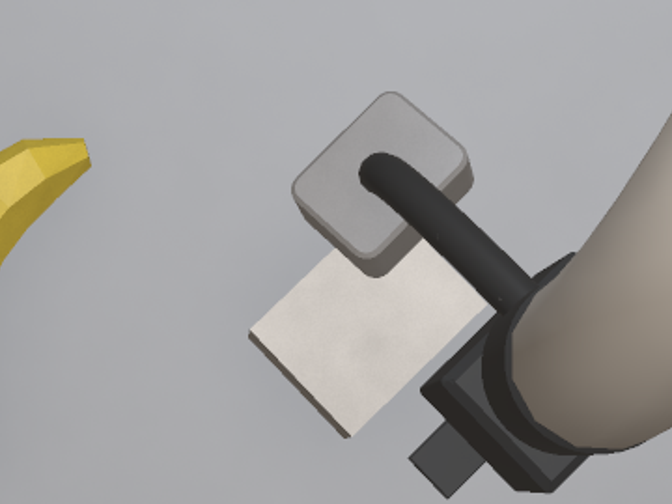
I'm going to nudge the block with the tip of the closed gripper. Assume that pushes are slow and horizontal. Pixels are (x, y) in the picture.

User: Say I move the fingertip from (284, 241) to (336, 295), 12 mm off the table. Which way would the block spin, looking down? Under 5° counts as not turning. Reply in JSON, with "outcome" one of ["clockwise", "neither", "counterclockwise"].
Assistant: {"outcome": "neither"}
